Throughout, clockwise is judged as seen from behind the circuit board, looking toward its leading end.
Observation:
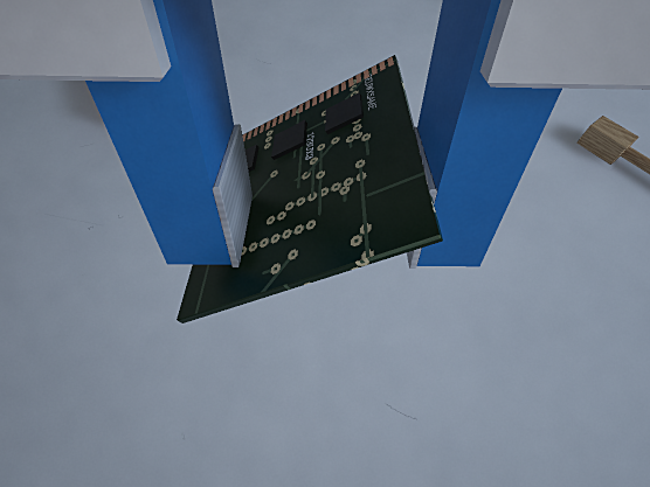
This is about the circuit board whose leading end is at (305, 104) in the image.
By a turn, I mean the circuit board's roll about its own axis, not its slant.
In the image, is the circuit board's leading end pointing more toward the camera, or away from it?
away

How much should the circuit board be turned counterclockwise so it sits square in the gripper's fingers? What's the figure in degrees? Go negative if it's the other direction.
-31

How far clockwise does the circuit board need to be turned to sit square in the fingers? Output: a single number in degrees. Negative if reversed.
31
